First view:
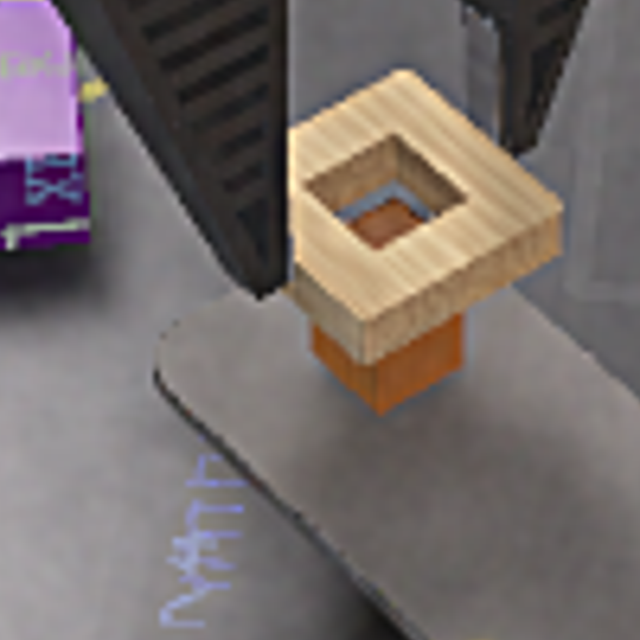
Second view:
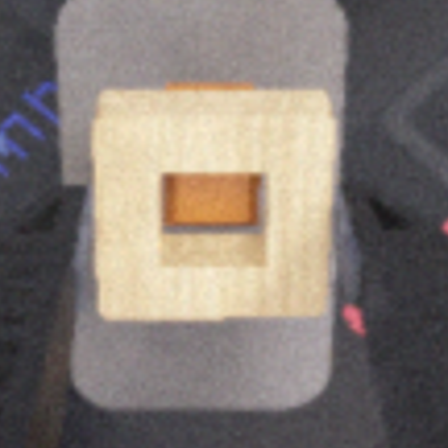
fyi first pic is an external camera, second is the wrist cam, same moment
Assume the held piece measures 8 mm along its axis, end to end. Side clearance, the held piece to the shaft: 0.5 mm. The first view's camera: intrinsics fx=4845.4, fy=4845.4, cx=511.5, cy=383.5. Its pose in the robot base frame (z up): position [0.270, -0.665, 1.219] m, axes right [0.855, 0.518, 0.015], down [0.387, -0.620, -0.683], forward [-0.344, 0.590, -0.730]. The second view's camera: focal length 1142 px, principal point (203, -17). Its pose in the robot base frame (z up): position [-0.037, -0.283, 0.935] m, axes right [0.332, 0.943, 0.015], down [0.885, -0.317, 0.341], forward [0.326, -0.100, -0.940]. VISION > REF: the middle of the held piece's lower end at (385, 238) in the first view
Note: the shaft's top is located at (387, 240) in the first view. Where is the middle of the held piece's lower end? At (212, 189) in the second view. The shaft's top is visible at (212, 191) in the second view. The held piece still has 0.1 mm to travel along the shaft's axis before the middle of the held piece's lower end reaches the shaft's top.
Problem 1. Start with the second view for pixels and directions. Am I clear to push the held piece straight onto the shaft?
Yes. It's lined up and straight, so guide it straight on.
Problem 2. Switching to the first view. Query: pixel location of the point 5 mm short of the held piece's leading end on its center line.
(385, 210)
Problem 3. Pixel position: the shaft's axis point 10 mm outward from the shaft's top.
(386, 183)
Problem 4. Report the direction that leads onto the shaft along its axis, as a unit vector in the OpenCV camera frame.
[-0.01, 0.68, 0.73]
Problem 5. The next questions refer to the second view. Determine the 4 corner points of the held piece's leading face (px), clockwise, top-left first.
(97, 90), (327, 89), (319, 282), (103, 284)
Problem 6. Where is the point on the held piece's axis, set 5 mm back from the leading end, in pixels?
(213, 208)
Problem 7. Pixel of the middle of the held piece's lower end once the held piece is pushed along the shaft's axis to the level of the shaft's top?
(212, 189)
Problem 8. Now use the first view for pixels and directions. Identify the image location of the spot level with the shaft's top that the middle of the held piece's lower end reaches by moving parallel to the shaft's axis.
(385, 239)
